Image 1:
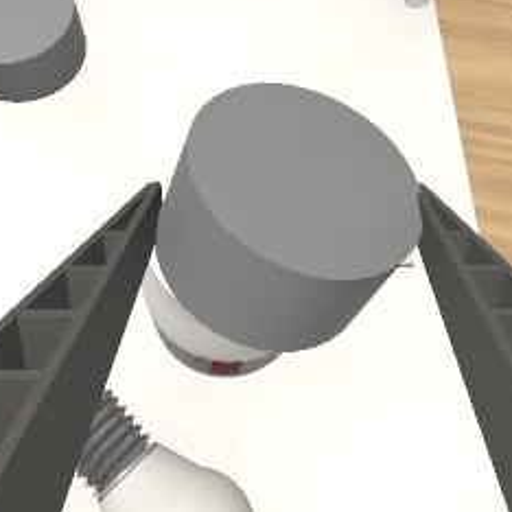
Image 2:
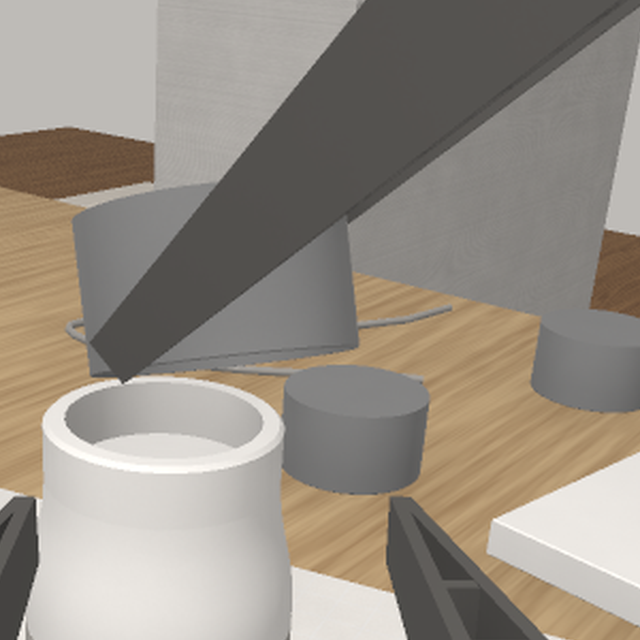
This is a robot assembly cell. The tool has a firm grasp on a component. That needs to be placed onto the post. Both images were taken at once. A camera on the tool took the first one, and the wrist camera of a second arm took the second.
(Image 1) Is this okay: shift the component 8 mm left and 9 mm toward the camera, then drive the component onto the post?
No. That move goes the wrong way. Swing the component's upper end 11° left and 21° toward the camera, pivoting on its bottom. Shift the component 8 mm left and 9 mm away from the camera. Then slide it straight on.
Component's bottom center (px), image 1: [264, 250]
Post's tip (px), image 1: [238, 226]
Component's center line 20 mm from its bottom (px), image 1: [293, 202]
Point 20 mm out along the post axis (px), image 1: [241, 200]
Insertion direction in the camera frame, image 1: [-0.13, 0.38, 0.91]
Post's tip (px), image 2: [164, 417]
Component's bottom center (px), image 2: [225, 362]
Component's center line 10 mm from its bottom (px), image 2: [219, 314]
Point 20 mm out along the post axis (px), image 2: [166, 326]
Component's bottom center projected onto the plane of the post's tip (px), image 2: [222, 419]
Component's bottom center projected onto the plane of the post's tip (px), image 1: [261, 263]

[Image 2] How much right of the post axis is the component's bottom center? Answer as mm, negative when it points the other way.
12

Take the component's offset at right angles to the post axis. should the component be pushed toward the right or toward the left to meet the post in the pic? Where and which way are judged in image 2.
toward the left

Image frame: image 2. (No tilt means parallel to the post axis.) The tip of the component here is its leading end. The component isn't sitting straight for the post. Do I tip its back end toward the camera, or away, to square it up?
Toward
